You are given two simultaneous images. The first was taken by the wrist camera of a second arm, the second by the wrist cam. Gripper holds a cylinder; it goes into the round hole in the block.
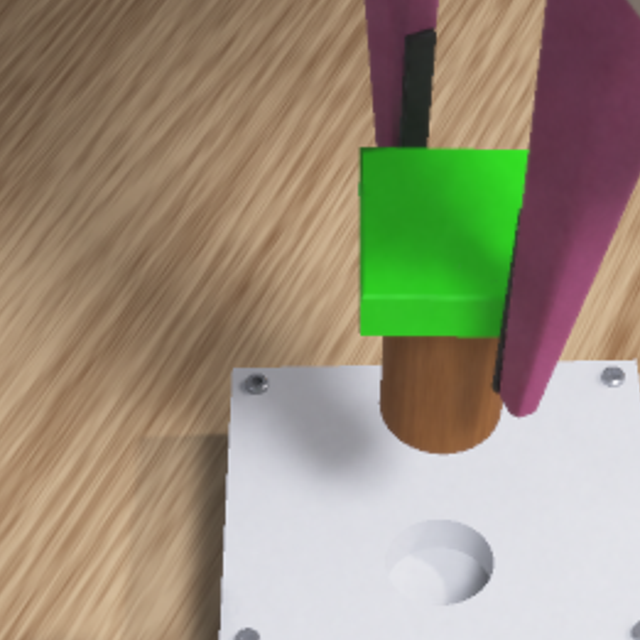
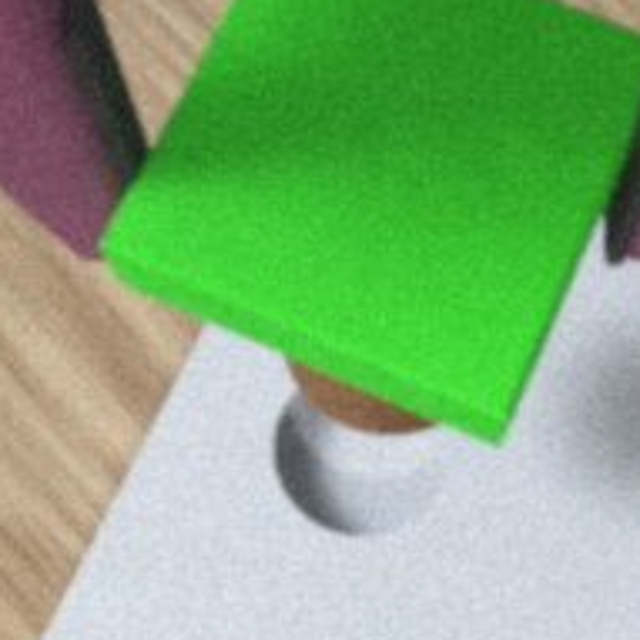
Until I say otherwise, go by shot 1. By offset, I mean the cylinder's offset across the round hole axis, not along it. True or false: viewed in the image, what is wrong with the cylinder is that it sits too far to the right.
False
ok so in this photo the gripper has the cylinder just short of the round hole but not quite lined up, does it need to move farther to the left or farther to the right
farther to the right
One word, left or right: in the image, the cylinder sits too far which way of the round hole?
left
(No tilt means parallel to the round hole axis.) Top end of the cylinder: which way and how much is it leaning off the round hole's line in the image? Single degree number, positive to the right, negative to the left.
3°
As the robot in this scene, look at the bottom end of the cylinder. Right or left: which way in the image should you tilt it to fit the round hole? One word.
right
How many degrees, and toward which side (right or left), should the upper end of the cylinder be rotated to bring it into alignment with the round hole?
3° to the left
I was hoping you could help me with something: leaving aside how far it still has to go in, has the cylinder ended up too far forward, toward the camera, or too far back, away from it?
forward
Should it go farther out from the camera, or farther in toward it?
Farther out from the camera, 2 mm.
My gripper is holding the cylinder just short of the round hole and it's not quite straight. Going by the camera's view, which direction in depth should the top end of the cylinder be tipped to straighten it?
Away from the camera
